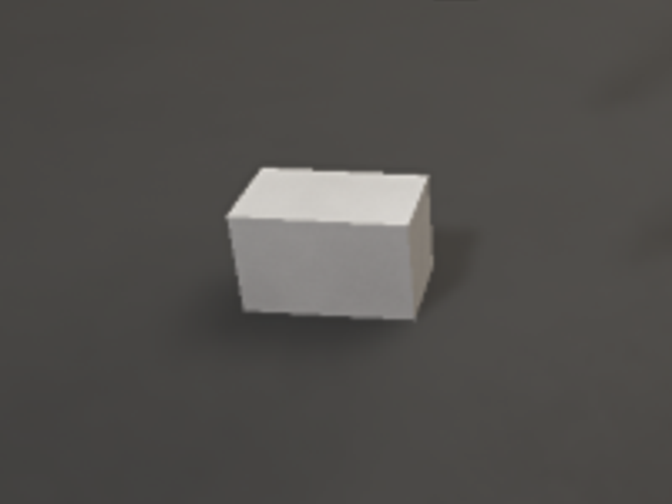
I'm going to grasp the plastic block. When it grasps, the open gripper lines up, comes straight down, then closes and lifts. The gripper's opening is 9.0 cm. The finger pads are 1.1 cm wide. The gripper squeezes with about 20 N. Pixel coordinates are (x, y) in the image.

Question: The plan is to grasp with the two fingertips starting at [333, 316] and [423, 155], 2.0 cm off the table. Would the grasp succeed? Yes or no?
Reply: Yes
